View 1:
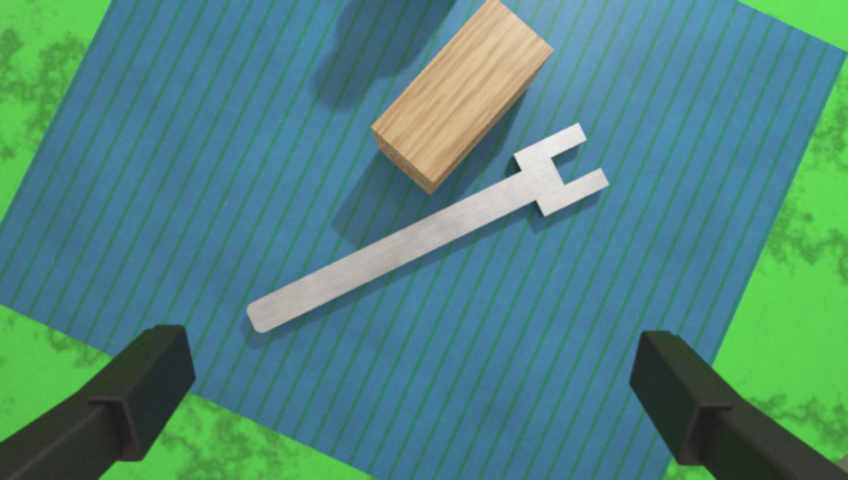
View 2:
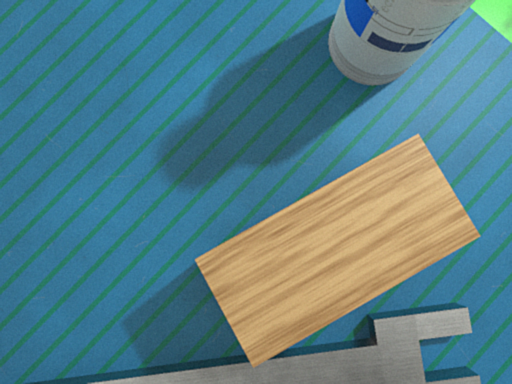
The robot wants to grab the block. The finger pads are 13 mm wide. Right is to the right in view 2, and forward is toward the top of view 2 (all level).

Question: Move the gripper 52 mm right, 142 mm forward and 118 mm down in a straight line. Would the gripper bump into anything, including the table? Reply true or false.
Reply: false
